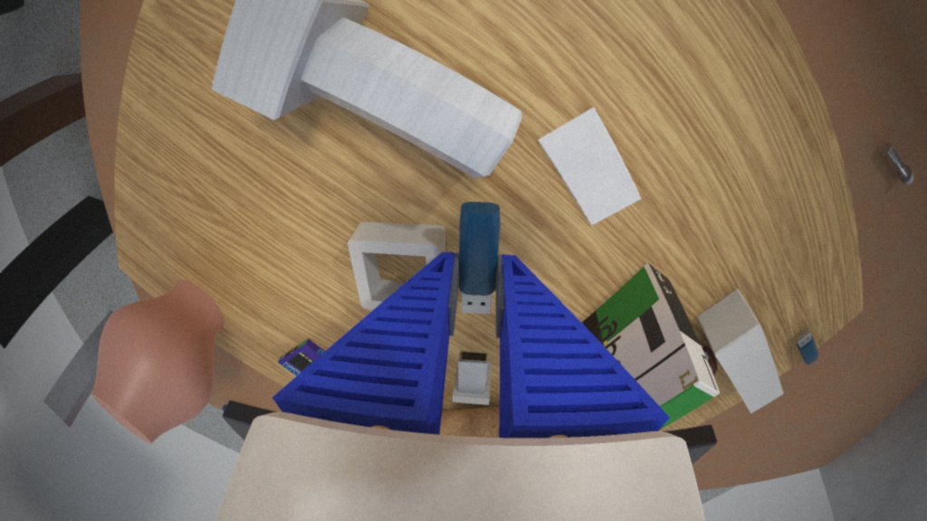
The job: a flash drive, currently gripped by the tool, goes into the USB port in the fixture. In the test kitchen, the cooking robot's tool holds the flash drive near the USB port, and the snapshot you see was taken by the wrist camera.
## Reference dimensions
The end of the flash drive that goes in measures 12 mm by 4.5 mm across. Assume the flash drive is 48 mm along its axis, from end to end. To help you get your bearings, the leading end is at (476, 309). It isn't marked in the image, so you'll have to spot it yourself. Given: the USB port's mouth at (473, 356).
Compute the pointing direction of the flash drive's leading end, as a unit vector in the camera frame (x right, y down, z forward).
[-0.01, 0.80, 0.60]
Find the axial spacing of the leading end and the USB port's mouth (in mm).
35.2 mm
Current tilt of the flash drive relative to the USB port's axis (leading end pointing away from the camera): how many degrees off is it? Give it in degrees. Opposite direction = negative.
0.0
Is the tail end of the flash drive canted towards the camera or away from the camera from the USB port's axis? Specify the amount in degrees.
0.0°
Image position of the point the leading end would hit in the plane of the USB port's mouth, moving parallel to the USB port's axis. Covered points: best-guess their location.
(473, 360)
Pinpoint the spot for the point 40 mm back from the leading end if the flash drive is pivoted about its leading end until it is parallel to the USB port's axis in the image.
(479, 227)
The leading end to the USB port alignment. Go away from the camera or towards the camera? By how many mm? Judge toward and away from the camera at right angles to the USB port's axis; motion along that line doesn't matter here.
Away, 2.7 mm
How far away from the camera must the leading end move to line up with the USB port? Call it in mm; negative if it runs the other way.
2.7
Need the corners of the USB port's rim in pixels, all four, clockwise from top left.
(461, 351), (486, 353), (485, 361), (460, 359)
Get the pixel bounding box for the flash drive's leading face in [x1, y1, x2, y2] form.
[461, 305, 490, 314]
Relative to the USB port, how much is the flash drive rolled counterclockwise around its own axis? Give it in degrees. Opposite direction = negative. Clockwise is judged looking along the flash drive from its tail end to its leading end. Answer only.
2.1
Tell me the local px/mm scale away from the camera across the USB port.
1.6
